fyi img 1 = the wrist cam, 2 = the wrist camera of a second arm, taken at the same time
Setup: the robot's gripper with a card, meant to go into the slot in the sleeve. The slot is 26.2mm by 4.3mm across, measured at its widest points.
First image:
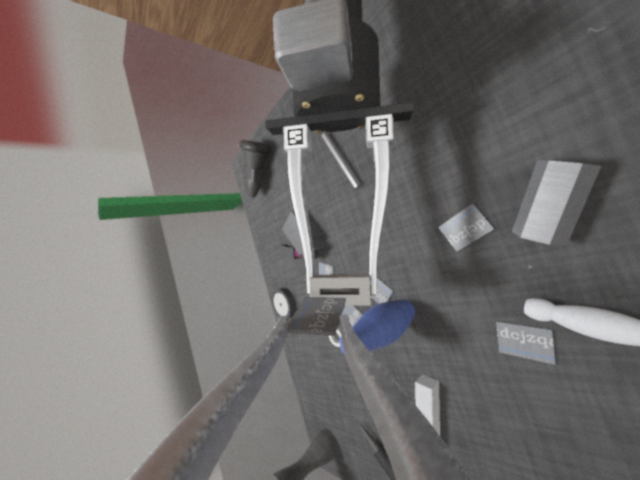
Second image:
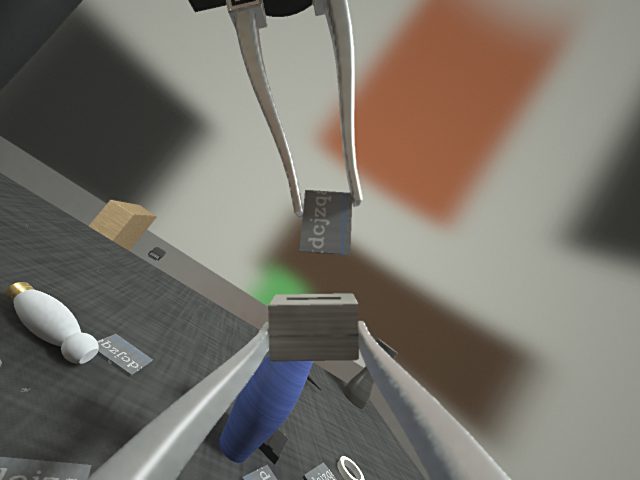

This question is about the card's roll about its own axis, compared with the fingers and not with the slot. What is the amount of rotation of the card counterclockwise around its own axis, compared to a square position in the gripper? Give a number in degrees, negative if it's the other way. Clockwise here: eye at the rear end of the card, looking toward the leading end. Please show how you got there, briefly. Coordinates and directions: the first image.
Across its leading end, its midline runs from [305, 298] to [345, 299]
Square in the fingers, that would run from [305, 296] to [346, 300]
So it's rolled about 5° counterclockwise
Final answer: 5
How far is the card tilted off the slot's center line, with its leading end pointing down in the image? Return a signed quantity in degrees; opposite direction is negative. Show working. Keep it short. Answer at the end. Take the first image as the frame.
Leading end at [325, 298]
30 mm back along its center line: [310, 330]
If it were straight, that would be at [314, 311]
The difference has a component of 20.3 px down in the image
At about 2.17 px/mm, that's 20.3 / 2.17 = 9.4 mm
Its rear end leans asin(9.4 / 30) = 18° that way, so its leading end points up in the image
Final answer: -18
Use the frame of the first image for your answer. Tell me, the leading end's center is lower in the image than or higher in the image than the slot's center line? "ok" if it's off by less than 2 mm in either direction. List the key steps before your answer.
Leading end at [325, 298], slot at [339, 291]
Gap along the axis ≈ 21.3 mm
Pushed straight in, it lands at [330, 292]
Its miss has a component of 1.2 px down in the image
Scale that way ≈ 1.54 px/mm
Offset = 1.2 / 1.54 = 0.8 mm
Final answer: ok
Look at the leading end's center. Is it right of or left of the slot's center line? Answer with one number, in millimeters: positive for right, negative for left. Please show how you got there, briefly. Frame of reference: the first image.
Leading end at [325, 298], slot at [339, 291]
Gap along the axis ≈ 21.3 mm
Pushed straight in, it lands at [330, 292]
Its miss has a component of 8.7 px left
Scale that way ≈ 1.52 px/mm
Offset = 8.7 / 1.52 = 5.7 mm
Final answer: -5.7
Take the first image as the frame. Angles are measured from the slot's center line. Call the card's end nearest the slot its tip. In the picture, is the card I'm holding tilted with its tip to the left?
No
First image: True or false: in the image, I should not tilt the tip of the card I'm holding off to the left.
False
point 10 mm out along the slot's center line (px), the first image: [337, 294]
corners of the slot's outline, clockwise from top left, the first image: [319, 288], [359, 288], [359, 294], [319, 294]
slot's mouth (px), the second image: [313, 298]
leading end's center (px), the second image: [324, 253]
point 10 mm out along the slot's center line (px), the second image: [313, 277]
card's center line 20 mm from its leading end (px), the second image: [327, 214]
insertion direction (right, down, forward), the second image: [0.02, 1.00, 0.03]
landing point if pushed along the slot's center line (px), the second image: [325, 298]
